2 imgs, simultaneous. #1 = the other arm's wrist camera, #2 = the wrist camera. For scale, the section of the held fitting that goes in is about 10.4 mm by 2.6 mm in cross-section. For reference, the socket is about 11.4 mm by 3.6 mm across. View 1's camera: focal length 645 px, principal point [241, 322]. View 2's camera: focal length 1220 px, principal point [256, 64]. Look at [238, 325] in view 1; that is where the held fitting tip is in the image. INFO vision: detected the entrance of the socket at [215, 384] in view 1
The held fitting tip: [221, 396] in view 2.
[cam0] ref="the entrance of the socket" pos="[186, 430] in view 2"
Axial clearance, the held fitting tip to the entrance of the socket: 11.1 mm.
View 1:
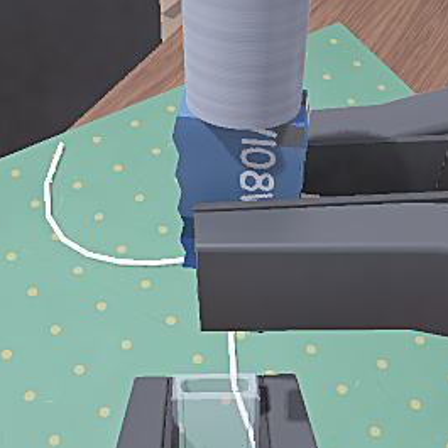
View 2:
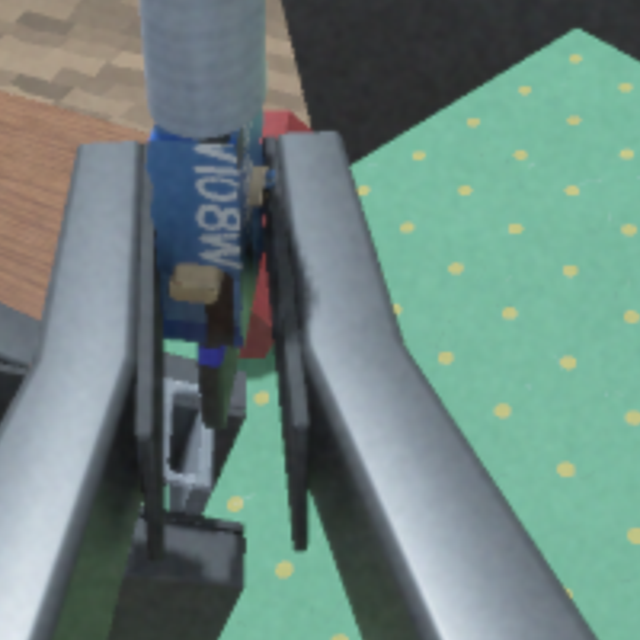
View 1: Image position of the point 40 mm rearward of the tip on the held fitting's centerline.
[243, 100]
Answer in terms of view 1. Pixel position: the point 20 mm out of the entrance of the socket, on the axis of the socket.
[214, 281]
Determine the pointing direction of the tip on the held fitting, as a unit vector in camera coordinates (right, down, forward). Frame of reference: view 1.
[-0.02, 0.64, 0.77]
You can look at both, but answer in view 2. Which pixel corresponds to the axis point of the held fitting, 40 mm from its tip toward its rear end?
[206, 90]
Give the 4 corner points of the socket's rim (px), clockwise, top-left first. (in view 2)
[173, 388], [203, 393], [200, 476], [168, 470]
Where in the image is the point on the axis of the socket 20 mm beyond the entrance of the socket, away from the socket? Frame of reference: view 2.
[233, 311]
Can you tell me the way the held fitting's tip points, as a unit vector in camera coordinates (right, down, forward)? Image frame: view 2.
[0.02, 0.82, 0.57]
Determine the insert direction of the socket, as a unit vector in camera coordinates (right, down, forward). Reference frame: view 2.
[-0.27, 0.79, 0.55]
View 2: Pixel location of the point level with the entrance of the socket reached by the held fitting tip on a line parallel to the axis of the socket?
[195, 460]
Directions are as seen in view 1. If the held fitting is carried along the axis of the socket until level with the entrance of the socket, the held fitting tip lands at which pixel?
[237, 379]
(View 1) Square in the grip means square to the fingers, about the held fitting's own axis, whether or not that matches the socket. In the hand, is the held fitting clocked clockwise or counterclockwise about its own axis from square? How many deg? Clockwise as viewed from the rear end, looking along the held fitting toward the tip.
Clockwise, 12°
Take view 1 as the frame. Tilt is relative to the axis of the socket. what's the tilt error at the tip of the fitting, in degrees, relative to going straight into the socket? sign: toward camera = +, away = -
-17°
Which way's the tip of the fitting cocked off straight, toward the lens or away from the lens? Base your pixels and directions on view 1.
Away
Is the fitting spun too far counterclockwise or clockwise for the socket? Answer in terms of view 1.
Clockwise
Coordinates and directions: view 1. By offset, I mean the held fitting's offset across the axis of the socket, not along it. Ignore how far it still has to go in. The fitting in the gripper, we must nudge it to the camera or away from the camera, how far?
To the camera, 1.2 mm.
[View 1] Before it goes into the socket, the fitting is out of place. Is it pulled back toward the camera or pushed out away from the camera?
Pushed out
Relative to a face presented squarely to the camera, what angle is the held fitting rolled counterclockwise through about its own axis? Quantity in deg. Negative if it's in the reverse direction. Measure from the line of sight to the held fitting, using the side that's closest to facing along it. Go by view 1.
-5
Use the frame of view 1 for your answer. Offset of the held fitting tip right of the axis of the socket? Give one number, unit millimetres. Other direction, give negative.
3.7
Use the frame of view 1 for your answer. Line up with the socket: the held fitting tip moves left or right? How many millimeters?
Left, 3.7 mm
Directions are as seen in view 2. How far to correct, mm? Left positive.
2.1 mm
